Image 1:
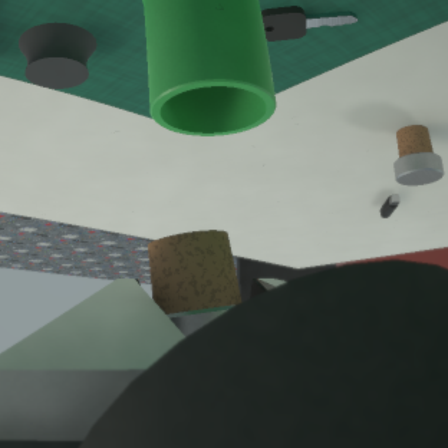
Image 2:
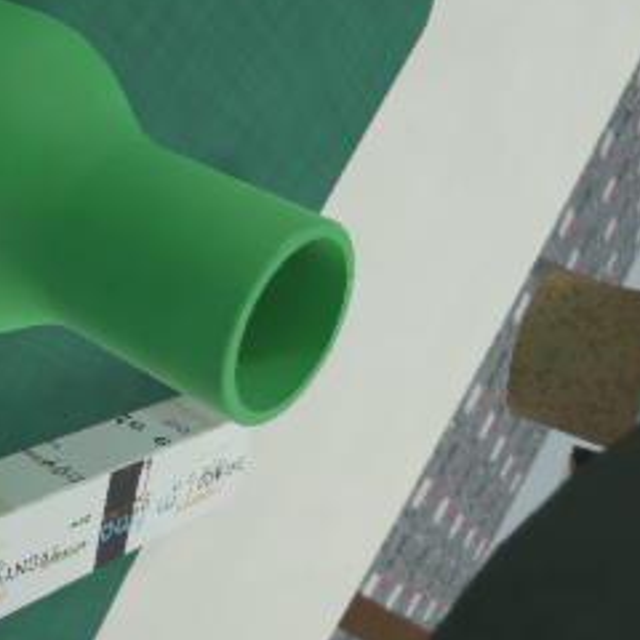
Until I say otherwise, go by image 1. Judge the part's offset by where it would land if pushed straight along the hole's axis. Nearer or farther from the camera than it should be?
farther
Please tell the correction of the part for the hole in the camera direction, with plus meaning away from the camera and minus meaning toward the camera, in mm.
-31.8 mm
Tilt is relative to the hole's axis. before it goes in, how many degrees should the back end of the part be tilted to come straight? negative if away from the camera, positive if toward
+2°
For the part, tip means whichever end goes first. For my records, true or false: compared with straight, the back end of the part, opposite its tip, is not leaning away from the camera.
False
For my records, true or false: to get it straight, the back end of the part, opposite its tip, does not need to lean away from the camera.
True
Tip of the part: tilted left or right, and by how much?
Left by 7°
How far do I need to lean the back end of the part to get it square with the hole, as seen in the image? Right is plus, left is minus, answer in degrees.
-7°
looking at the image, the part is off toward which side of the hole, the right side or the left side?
the left side
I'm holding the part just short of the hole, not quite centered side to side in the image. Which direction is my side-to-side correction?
Rightward.
